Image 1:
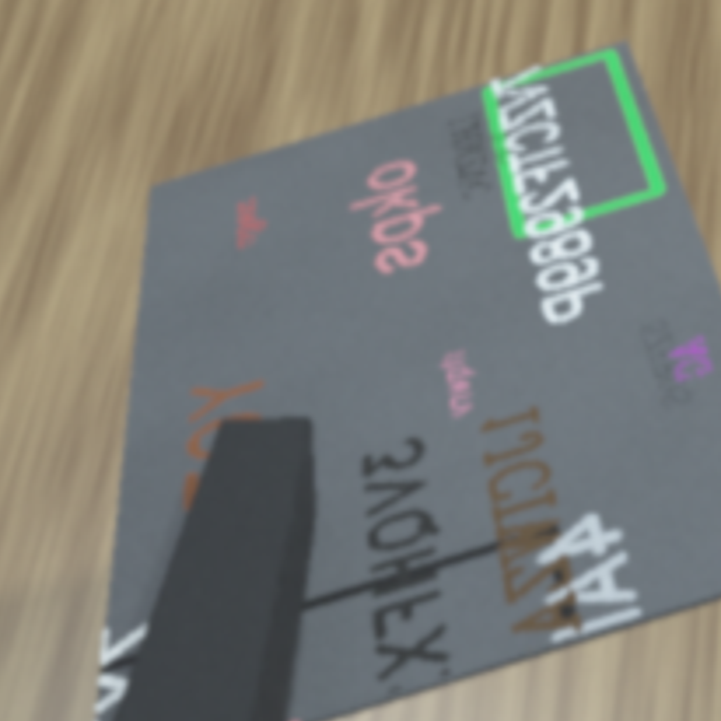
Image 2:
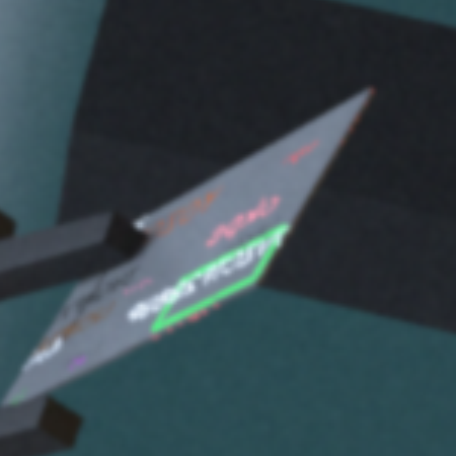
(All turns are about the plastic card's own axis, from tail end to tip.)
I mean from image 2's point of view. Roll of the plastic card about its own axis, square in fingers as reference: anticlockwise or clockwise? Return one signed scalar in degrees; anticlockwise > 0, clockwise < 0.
-14.6
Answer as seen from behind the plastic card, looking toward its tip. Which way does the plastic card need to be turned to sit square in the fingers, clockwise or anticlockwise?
Clockwise
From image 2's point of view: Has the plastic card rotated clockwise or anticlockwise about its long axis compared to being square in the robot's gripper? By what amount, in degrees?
Clockwise, 14.6°
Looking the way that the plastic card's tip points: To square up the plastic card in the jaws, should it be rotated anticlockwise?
No
